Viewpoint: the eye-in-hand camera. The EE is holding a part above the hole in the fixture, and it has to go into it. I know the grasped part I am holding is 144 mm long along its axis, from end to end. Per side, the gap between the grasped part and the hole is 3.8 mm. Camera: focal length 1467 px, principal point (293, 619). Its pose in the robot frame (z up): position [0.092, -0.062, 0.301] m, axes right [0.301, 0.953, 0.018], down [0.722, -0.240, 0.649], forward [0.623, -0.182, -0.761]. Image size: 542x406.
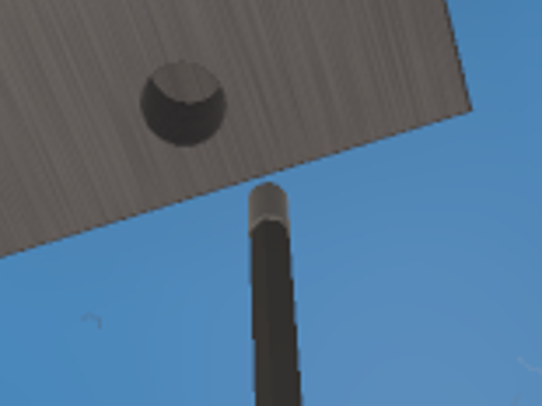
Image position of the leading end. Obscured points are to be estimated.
(267, 198)
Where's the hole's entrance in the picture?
(183, 105)
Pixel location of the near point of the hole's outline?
(184, 63)
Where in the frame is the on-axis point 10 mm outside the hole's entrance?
(181, 127)
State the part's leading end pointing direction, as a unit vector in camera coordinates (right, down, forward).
[-0.04, -0.67, 0.74]
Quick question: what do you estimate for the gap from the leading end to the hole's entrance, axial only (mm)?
8.1 mm
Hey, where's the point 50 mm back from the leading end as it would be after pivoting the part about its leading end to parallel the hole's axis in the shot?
(269, 335)
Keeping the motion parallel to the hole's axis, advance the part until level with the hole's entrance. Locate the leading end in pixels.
(267, 180)
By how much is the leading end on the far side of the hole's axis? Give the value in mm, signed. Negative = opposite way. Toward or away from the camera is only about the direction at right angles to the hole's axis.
13.3
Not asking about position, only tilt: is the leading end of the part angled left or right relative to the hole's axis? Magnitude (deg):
Left, 1°
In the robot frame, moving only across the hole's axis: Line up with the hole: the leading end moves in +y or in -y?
-y
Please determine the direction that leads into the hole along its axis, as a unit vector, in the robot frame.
[0.00, 0.00, -1.00]
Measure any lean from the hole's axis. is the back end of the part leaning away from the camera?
yes
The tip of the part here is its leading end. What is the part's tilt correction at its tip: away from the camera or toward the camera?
The tip needs 2° away from the camera.
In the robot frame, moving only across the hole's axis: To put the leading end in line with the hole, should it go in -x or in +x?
-x
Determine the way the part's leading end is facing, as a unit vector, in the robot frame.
[-0.04, -0.01, -1.00]
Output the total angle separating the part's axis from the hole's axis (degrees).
2°
